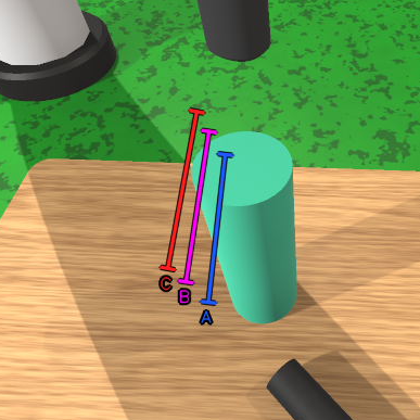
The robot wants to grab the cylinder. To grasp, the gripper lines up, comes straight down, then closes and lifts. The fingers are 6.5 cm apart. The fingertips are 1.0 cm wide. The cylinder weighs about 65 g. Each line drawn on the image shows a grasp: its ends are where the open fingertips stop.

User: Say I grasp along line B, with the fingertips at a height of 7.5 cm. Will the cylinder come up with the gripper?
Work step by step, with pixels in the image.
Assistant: Open fingertips: [208, 131] and [186, 281]
Way in: clear.
The fingers overlap it by 1.5 cm from their tips.
They meet a corner or a slope.
That's too steep for friction to hold.
Answer: No
